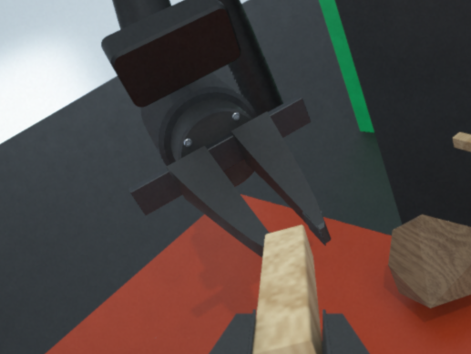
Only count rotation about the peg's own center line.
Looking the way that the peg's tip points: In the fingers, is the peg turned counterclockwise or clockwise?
counterclockwise
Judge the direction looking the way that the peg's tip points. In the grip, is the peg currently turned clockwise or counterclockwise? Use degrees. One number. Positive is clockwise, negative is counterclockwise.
-16
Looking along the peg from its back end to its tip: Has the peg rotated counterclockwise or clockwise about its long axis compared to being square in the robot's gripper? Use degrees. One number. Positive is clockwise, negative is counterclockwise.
-16
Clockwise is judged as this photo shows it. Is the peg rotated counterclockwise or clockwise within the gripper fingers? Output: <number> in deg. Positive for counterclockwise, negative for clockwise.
16
